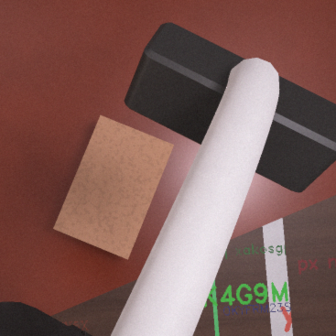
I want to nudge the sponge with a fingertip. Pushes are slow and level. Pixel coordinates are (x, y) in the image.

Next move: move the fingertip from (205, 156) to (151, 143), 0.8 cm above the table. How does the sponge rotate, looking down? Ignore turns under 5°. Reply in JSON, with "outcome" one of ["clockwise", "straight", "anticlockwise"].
{"outcome": "anticlockwise"}

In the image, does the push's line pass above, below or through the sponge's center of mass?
Above it

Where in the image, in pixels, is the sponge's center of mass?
(114, 187)

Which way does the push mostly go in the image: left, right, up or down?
left
